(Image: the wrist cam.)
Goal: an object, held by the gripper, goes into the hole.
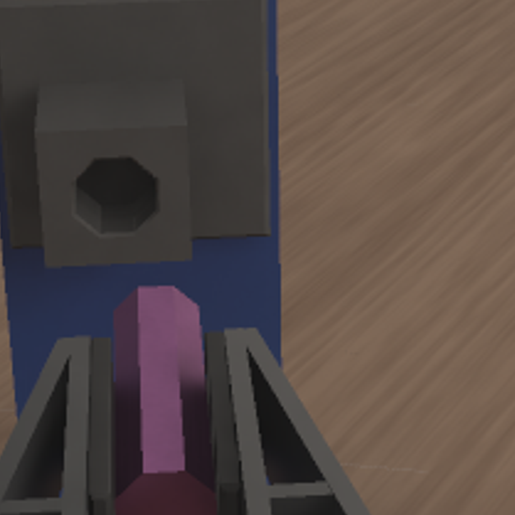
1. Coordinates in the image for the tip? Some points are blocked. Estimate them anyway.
(156, 323)
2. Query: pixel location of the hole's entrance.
(115, 197)
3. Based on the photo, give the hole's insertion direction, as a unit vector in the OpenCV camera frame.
[-0.09, -0.43, 0.90]
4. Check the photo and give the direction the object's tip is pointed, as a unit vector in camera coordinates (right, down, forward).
[-0.09, -0.43, 0.90]
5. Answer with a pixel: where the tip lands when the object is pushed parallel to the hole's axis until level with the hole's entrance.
(150, 178)
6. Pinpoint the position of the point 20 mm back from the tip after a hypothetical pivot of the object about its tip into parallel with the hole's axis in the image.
(162, 430)
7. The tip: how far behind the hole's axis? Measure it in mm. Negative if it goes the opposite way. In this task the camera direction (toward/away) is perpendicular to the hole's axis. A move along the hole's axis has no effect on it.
-2
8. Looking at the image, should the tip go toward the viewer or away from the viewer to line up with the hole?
away
